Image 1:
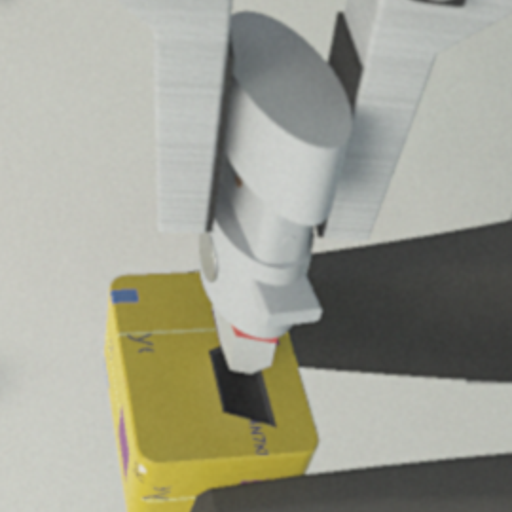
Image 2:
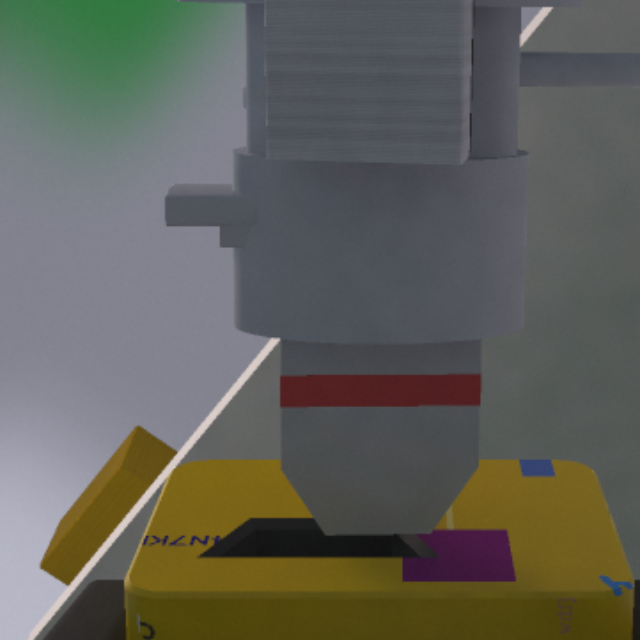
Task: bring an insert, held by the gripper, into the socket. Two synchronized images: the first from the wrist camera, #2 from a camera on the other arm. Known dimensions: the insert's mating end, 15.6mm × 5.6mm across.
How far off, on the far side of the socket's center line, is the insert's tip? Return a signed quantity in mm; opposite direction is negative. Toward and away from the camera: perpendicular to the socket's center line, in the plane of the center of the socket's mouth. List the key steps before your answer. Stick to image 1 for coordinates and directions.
Image 1: tip at (234, 354), socket at (239, 379)
Image 2: tip at (377, 527), socket at (321, 537)
Let g be the gap along the axis, d the offset away from image 1's camera, and s the offset to the right in image 1
s ≈ -1.9 mm
In image 1 it looks 3.7 mm out along the axis: 0.63 g + 0.77 d + 0.01 s = 3.7
In image 2 it looks 0.7 mm out along the axis: 0.92 g - 0.18 d - 0.36 s = 0.7
Solving: g = 0.8 mm, d = 4.2 mm
Answer: 4.2
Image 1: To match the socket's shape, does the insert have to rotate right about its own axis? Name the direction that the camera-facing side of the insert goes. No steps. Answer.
no
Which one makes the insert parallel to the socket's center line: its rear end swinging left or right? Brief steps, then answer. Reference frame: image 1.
Tip at (234, 354)
50 mm back along its center line: (280, 95)
If it were straight, that would be at (297, 99)
The difference has a component of 18.0 px left
At about 8.17 px/mm, that's 18.0 / 8.17 = 2.2 mm
Its rear end leans asin(2.2 / 50) = 3° that way, so its tip points right
Answer: right
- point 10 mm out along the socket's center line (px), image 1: (250, 339)
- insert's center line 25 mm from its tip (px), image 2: (380, 226)
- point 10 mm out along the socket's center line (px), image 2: (319, 421)
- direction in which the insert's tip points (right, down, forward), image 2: [-0.01, 0.98, 0.20]
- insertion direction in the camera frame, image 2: [0.00, 0.97, 0.25]
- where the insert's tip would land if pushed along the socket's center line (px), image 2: (377, 536)
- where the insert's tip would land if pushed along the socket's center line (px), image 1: (233, 357)
